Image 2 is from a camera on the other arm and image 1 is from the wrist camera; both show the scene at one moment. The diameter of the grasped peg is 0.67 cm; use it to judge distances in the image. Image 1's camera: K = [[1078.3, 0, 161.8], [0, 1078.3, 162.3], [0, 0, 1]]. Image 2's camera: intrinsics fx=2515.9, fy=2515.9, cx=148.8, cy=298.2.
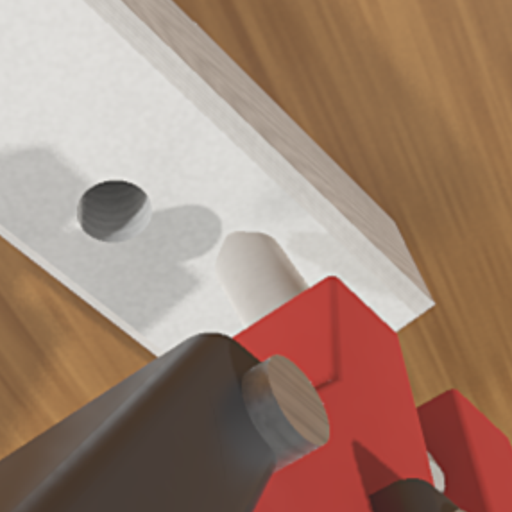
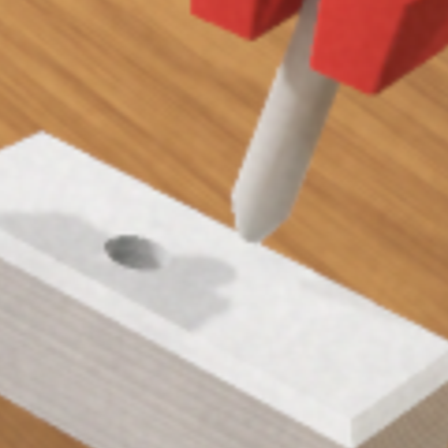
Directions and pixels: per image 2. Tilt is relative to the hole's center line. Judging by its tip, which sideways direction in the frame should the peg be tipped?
Right
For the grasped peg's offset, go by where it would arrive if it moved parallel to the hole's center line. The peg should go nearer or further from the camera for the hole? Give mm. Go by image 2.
Nearer, 2 mm.
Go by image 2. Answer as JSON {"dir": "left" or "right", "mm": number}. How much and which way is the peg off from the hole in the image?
{"dir": "right", "mm": 11}
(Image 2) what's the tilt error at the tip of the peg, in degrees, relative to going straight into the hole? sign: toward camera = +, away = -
+8.2°
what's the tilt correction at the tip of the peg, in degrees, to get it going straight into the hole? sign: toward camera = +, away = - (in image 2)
-8.2°
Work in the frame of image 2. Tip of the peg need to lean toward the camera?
No
